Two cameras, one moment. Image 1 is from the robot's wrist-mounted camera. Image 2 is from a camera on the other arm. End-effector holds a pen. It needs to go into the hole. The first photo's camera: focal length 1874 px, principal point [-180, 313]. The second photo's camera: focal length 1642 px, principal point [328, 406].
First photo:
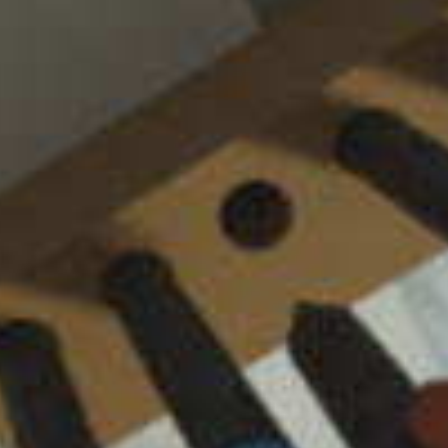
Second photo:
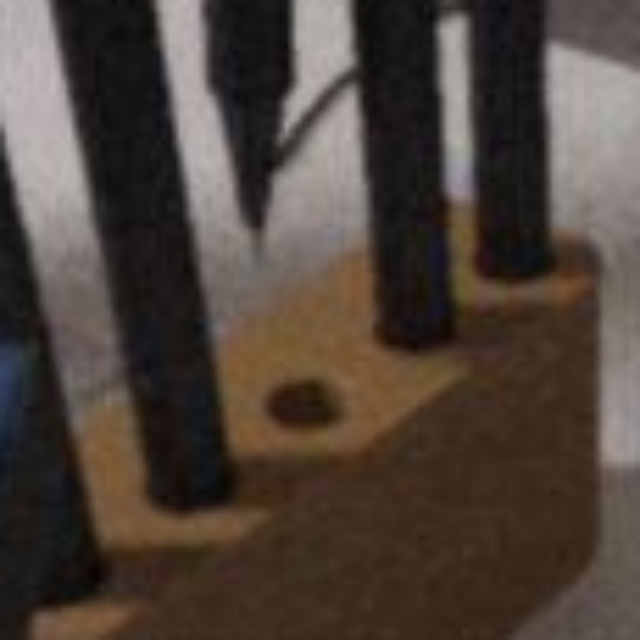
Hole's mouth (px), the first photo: [254, 215]
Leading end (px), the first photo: [296, 301]
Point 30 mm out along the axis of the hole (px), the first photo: [303, 265]
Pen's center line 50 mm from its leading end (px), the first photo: [365, 393]
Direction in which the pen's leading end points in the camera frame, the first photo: [0.08, -0.22, 0.97]
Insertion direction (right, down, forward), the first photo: [0.00, -0.28, 0.96]
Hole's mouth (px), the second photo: [309, 402]
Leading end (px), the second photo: [256, 266]
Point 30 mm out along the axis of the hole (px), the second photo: [284, 193]
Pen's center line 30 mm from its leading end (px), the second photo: [249, 44]
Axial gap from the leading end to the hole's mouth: 15.5 mm
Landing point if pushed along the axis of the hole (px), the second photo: [270, 367]
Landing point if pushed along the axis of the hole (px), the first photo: [271, 274]
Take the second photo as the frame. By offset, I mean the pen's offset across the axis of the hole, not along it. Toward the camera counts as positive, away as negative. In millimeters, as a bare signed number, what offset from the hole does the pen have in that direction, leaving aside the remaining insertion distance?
-8.7
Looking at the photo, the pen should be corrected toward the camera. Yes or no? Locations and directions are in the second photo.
Yes
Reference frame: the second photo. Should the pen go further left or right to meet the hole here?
right
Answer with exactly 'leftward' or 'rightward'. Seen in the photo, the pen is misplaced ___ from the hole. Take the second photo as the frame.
leftward
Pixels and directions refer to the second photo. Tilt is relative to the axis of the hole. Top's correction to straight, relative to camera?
2° away from the camera.
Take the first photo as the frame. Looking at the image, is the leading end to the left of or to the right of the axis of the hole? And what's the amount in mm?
Right, 3.2 mm
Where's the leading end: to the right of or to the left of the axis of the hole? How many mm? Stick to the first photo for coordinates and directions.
Right, 3.2 mm
